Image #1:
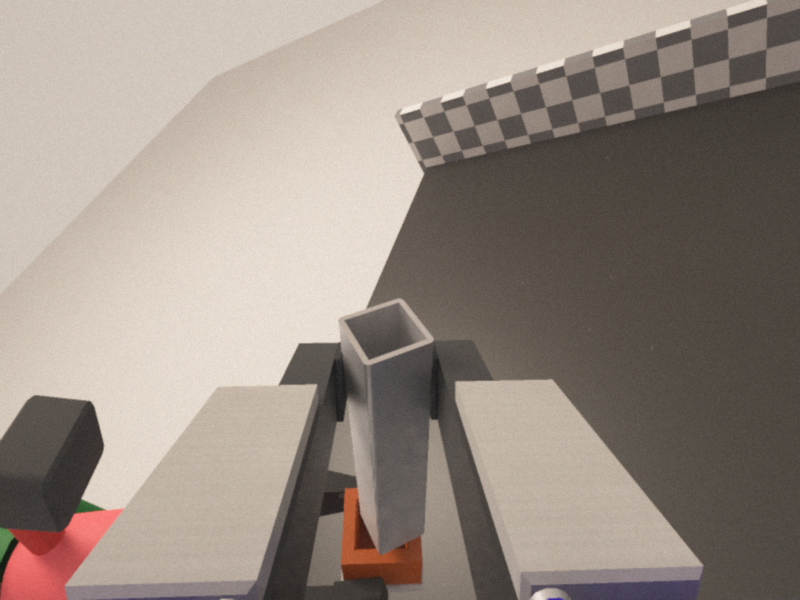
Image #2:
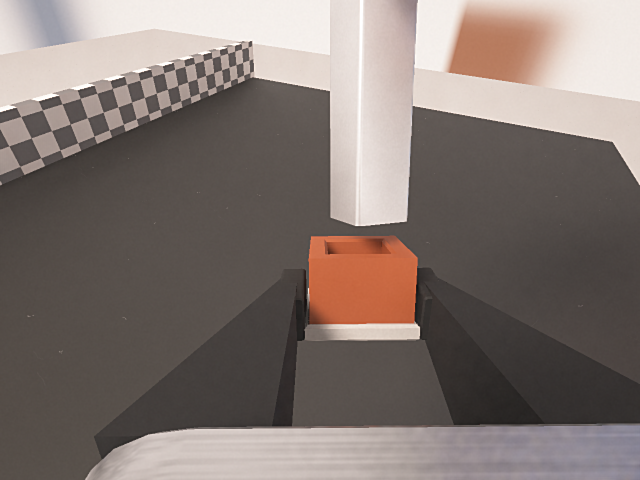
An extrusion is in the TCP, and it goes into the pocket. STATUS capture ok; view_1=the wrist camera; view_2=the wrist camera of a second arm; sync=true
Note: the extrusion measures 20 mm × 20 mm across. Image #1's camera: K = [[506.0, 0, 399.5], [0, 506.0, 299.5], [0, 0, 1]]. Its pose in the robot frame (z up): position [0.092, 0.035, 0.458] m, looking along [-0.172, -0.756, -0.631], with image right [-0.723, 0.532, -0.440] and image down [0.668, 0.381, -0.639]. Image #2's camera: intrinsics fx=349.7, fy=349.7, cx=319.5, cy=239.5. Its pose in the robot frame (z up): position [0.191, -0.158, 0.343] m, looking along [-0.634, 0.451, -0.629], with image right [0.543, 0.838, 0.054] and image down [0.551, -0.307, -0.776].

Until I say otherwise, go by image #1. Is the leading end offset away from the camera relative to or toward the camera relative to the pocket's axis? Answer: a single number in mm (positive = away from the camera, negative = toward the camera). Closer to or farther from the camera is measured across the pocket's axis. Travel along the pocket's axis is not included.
-3.9
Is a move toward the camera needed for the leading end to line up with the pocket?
no
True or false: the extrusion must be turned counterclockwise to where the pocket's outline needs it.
False
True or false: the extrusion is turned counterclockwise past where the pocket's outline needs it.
True
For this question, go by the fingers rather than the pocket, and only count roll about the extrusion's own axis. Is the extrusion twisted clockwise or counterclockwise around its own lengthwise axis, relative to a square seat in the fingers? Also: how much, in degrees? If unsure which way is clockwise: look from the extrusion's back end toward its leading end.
25° counterclockwise
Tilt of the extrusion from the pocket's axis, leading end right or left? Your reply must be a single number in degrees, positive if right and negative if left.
1
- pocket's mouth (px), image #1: (381, 523)
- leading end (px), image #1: (392, 522)
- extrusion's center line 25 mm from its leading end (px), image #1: (390, 489)
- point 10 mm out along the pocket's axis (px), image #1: (381, 511)
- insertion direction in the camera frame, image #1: [-0.01, 0.77, 0.64]
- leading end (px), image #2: (367, 219)
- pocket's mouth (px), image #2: (357, 245)
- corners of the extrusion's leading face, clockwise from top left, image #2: (328, 217), (375, 213), (408, 221), (357, 226)
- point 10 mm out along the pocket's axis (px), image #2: (357, 216)
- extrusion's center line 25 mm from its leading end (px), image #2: (369, 144)
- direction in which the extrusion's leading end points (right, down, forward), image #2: [0.01, 0.97, 0.23]
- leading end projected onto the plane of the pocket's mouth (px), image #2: (366, 242)
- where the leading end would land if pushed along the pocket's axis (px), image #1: (392, 531)
